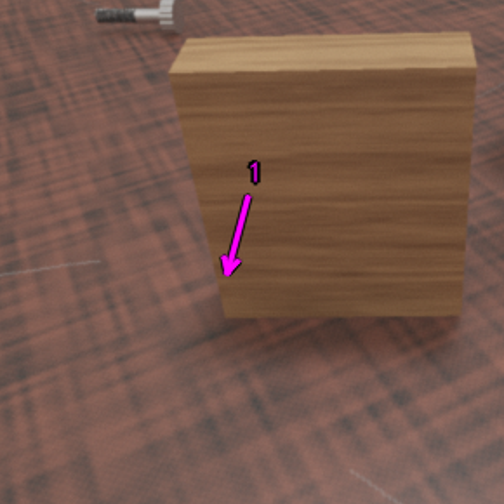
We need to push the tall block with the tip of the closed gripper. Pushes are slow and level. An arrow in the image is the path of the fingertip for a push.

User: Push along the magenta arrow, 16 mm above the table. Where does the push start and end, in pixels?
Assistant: From (248, 197) to (227, 272)

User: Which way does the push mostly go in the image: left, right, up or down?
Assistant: down

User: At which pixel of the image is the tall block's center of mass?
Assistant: (335, 188)

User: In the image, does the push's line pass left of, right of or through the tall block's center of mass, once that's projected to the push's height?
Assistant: Left of it

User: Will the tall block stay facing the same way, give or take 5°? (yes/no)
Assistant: no
